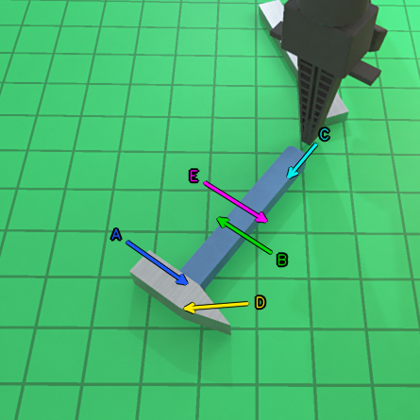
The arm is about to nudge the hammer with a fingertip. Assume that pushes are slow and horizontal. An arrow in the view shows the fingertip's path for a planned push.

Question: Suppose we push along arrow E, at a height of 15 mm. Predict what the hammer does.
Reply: It slides, and turns clockwise by about 20° (seen from above).
